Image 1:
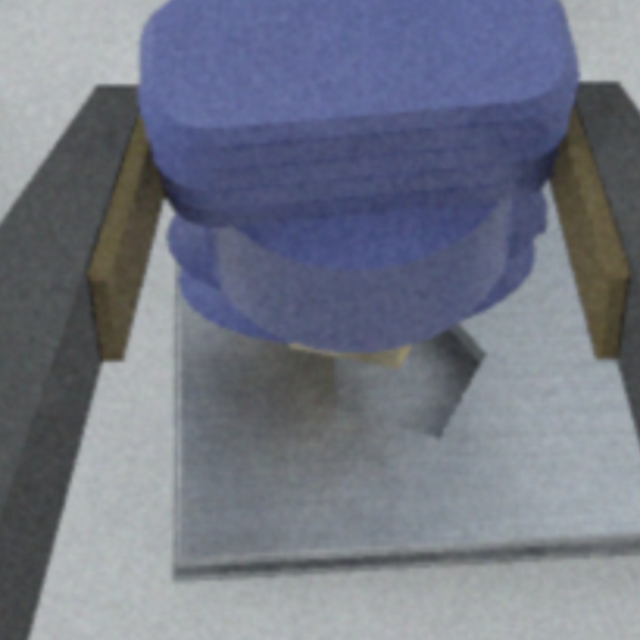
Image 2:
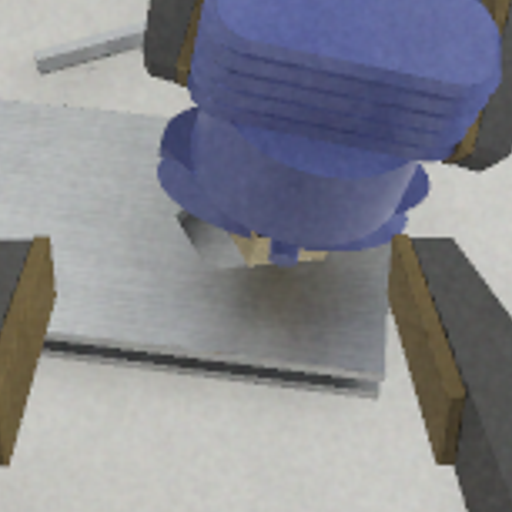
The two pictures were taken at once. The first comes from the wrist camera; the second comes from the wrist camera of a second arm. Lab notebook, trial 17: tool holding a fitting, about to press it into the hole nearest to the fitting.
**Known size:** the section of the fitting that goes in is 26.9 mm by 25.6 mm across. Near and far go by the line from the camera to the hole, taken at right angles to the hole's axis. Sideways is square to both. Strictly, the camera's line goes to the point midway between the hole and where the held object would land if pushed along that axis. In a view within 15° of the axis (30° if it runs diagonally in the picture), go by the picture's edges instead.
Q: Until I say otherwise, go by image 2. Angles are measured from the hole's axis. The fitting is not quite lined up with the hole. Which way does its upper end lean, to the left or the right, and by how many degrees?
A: To the right, 10°
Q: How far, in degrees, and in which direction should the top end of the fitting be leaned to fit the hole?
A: 10° to the left
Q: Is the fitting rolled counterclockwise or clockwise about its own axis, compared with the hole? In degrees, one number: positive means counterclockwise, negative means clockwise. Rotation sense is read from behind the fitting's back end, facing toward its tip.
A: 1
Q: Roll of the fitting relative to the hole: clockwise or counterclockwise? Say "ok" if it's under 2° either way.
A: ok
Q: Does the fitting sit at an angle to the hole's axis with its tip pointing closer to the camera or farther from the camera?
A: farther
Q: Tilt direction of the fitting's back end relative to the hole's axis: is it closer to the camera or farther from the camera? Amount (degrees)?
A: 2° closer
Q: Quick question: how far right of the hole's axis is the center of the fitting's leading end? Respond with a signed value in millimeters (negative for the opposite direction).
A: 8.5
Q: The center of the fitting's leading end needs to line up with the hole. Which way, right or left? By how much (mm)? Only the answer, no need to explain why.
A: 8.5 mm left
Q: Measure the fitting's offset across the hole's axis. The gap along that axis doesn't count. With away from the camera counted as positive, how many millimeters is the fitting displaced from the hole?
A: -6.4 mm
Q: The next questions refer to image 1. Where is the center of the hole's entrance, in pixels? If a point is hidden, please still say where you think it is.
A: [403, 355]
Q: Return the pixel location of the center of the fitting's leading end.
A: [358, 292]
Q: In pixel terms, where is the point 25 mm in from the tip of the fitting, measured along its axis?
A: [358, 213]
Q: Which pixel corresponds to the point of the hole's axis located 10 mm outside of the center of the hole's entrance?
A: [416, 331]
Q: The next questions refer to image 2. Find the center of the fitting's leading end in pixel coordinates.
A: [273, 218]
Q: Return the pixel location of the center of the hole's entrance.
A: [235, 222]
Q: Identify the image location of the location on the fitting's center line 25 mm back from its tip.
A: [300, 153]
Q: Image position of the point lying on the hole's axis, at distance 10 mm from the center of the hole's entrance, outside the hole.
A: [235, 198]
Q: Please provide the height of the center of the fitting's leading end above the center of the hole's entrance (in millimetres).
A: 12.5
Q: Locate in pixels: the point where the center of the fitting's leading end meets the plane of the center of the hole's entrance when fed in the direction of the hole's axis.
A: [272, 247]
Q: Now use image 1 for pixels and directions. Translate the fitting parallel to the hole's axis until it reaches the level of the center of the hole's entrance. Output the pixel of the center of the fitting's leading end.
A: [345, 324]
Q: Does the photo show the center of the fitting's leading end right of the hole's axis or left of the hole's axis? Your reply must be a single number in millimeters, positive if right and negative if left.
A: -10.6
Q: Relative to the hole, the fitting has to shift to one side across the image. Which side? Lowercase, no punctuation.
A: right
